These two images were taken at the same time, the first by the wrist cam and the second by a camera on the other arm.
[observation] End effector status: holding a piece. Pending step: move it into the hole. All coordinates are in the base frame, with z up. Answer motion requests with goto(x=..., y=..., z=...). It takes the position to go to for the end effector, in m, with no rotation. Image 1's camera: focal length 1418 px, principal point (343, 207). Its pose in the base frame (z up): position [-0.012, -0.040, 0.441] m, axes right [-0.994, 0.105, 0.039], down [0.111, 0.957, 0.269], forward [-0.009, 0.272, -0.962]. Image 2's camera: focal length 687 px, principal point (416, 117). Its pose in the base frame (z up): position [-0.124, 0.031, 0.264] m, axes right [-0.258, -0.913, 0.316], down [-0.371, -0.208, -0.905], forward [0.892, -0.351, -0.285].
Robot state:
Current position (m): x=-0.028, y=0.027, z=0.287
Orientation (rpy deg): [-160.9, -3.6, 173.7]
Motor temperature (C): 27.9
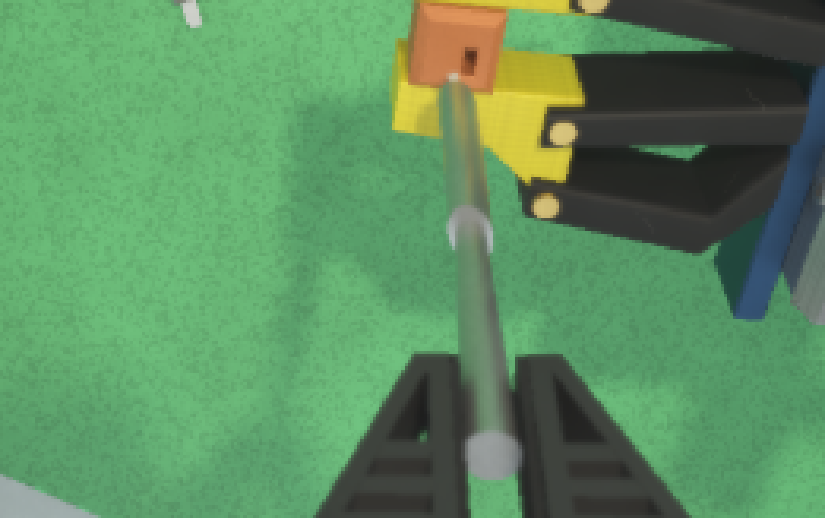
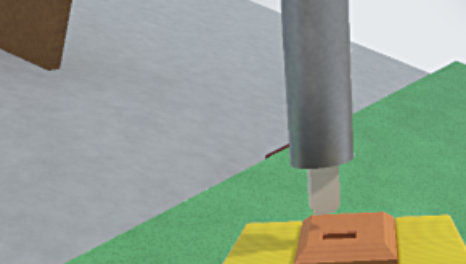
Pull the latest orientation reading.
[-160.9, -3.6, 173.7]

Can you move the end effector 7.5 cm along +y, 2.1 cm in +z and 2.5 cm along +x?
goto(x=-0.003, y=0.102, z=0.308)
